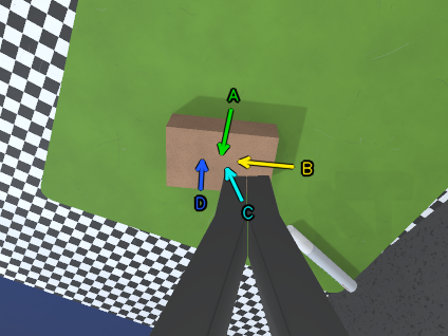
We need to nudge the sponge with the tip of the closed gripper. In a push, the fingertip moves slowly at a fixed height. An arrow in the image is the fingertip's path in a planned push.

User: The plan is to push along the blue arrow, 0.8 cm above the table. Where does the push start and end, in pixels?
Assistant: From (200, 188) to (202, 161)

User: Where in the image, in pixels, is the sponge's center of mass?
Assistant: (221, 155)

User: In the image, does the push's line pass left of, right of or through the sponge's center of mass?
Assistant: Left of it

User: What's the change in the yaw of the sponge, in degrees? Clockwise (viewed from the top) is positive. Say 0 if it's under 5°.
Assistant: 13
